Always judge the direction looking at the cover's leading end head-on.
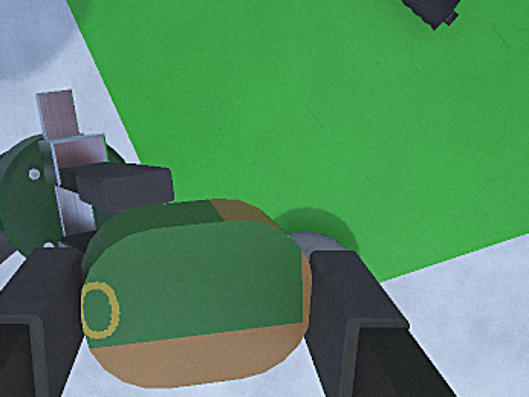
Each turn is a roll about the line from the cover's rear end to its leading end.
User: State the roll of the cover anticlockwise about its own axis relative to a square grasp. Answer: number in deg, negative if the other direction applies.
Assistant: -4
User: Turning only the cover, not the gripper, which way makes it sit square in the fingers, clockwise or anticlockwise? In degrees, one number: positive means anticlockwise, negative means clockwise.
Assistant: +4
